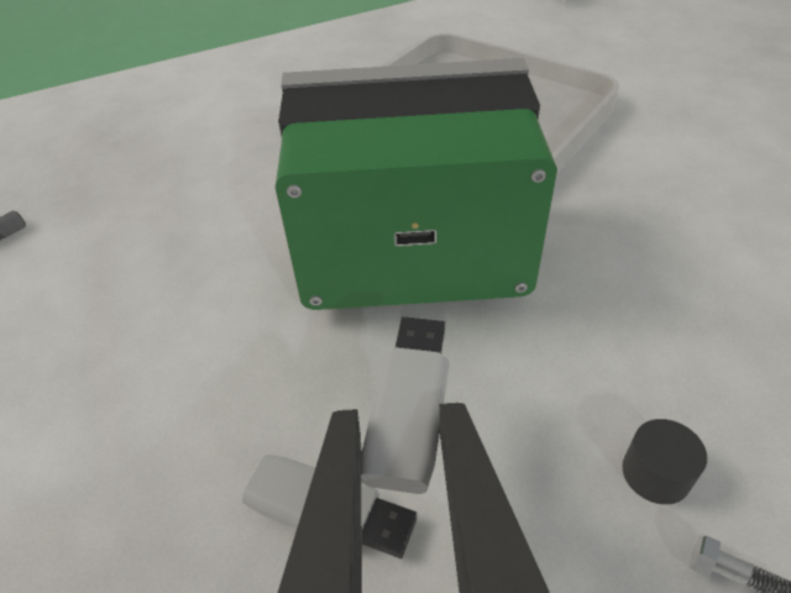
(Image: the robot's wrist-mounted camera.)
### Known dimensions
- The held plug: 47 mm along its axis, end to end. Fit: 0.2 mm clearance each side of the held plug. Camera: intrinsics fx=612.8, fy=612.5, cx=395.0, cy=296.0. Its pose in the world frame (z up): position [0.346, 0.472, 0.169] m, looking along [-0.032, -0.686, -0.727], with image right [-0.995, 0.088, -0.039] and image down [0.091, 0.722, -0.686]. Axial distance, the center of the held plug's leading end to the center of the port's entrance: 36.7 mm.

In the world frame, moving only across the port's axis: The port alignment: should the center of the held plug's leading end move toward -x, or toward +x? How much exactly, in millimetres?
-x, 1 mm
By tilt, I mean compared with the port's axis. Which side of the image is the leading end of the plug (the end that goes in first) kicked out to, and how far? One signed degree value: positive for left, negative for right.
-13°
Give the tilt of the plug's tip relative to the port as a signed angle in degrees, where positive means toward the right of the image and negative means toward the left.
+13°
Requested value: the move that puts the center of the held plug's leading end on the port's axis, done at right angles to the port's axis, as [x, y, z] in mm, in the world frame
[-0.5, 0.0, -1.3]
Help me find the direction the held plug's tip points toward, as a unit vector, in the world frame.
[-0.26, -0.97, 0.01]
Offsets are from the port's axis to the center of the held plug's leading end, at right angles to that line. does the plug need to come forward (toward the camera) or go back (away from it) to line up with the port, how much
back, 1 mm
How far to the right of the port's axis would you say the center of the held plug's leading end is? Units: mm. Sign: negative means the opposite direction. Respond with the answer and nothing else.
0
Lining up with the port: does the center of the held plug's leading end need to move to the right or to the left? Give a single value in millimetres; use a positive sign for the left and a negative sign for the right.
0
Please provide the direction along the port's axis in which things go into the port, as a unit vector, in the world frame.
[-0.04, -1.00, 0.00]
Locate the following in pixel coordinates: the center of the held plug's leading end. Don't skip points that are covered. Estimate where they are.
x=423, y=323
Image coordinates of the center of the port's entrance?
x=415, y=238
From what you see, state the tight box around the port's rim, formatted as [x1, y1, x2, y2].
[395, 230, 435, 244]
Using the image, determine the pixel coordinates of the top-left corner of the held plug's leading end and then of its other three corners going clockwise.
x=401, y=315, x=445, y=320, x=445, y=331, x=401, y=326
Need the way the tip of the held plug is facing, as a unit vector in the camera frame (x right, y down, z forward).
[0.17, -0.73, 0.67]
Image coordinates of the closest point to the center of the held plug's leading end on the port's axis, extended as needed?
x=425, y=326
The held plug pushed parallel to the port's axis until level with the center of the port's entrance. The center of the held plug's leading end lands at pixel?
x=413, y=234
